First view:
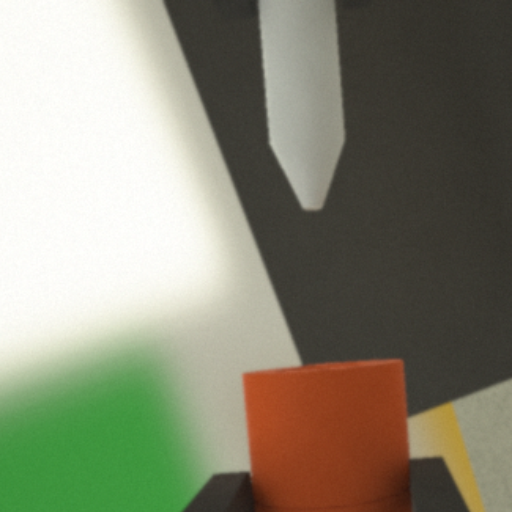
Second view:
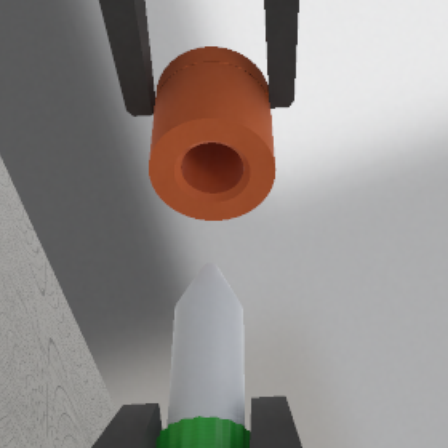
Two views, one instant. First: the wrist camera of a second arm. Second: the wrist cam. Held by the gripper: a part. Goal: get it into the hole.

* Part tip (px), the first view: [312, 208]
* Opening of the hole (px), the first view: [323, 366]
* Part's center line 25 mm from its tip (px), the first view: [299, 33]
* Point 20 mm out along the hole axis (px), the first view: [311, 228]
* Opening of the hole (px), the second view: [212, 173]
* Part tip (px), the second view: [210, 268]
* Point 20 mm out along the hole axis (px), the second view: [211, 248]
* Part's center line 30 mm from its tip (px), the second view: [206, 422]
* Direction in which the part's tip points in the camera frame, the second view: [-0.03, -0.77, 0.64]
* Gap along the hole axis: 23.2 mm
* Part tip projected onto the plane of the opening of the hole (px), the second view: [211, 179]
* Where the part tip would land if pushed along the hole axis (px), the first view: [326, 366]
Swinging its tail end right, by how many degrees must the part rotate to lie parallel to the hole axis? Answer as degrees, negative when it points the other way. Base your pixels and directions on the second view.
0
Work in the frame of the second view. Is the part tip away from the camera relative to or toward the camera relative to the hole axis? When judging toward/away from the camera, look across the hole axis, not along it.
Away
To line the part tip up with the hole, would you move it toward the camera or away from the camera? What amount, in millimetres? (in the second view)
Toward, 1.5 mm
